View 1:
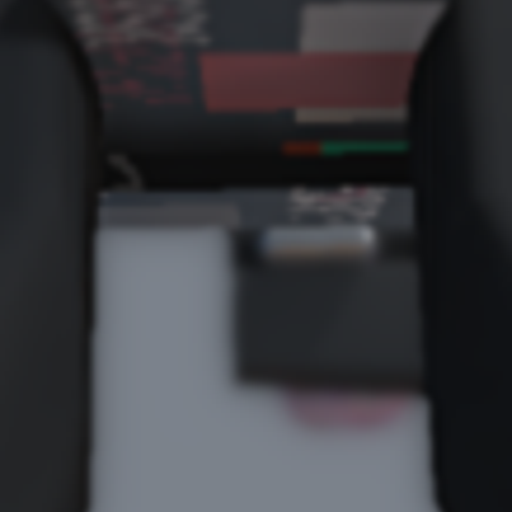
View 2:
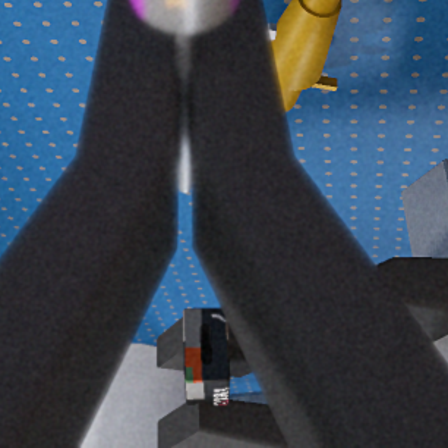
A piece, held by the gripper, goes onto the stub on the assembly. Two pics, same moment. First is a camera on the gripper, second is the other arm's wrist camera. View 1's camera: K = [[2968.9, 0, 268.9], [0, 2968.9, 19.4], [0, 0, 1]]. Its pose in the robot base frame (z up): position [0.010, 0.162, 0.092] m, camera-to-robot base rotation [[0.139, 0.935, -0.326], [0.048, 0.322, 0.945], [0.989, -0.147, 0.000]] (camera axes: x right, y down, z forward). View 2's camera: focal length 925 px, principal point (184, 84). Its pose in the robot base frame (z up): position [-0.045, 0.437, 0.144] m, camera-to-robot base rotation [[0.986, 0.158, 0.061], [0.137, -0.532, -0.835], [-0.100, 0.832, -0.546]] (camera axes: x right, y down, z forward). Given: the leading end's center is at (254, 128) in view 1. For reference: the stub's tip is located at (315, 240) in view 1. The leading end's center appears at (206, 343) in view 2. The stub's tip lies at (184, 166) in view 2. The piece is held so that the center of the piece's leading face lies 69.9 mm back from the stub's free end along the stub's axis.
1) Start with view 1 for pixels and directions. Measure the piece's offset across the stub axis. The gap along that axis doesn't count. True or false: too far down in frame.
True
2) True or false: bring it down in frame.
False
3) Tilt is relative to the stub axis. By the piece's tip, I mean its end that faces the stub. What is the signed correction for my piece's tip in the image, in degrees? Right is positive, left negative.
2.4°
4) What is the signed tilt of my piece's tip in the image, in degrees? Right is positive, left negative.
-2.4°
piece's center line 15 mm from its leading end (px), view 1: (253, 69)
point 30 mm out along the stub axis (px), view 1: (301, 173)
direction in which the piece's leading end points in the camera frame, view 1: [0.00, 0.17, 0.99]
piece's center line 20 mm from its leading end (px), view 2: (206, 378)
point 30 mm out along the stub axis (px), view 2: (184, 264)
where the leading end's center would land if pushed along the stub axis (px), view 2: (217, 159)
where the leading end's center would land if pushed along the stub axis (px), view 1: (304, 300)
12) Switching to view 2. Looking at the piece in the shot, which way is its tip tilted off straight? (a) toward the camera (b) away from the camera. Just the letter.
b
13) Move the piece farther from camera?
No
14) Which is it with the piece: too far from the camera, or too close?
Too far from the camera, 1 mm.
